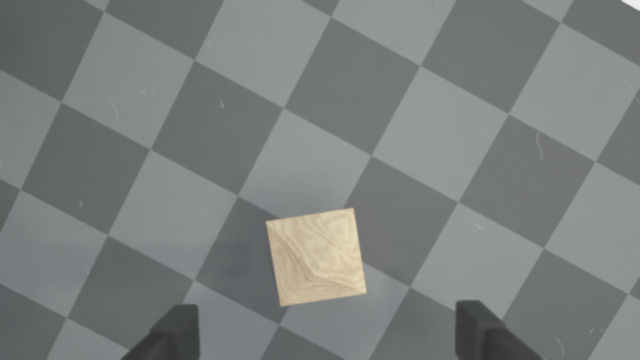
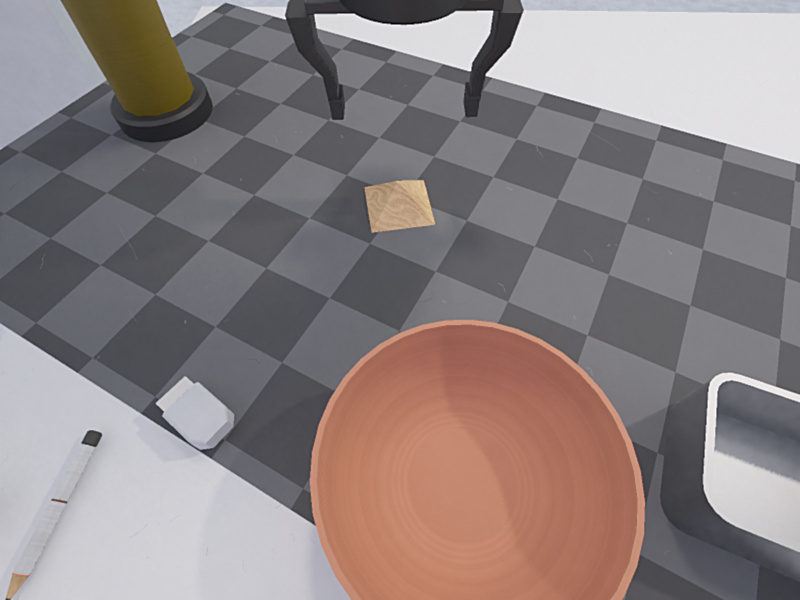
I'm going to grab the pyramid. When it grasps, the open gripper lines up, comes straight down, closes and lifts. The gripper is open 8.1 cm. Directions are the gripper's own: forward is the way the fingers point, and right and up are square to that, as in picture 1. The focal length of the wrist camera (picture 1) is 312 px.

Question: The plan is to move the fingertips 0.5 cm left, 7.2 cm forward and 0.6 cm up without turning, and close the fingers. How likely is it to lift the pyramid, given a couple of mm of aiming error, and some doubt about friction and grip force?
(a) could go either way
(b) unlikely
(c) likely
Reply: b
